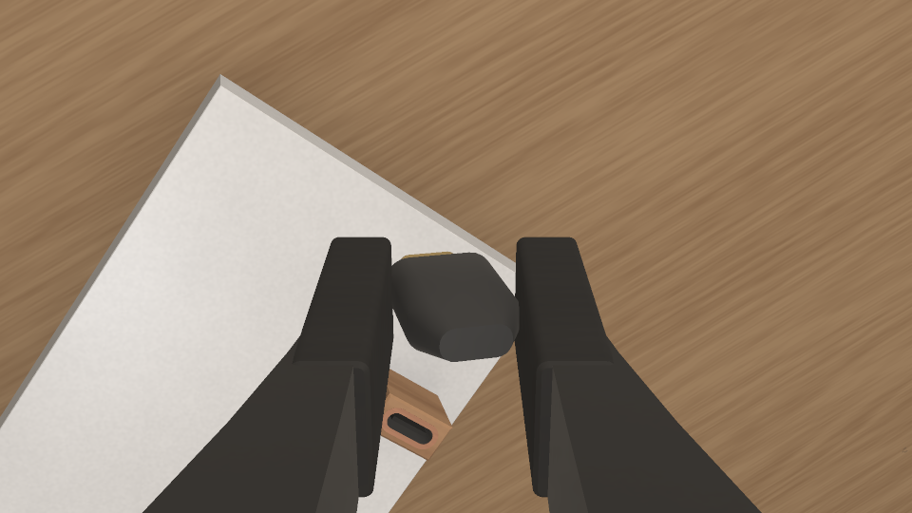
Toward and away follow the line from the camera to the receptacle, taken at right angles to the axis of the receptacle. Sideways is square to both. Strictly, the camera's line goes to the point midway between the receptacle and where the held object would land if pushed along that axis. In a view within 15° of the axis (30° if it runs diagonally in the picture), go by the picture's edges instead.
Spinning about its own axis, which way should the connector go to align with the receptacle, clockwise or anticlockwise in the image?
It should go clockwise.
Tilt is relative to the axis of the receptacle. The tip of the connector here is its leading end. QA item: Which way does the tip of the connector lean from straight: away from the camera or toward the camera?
The tip leans 2.5° toward the camera.
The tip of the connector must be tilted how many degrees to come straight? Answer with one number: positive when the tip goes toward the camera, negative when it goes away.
-2.5°
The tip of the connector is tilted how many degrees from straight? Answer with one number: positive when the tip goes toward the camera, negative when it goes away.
+2.5°
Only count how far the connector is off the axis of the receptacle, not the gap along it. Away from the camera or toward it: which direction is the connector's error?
Toward the camera.
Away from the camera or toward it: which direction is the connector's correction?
Away from the camera.
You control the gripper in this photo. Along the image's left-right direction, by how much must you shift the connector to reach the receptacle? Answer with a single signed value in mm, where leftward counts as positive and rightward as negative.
+13.5 mm
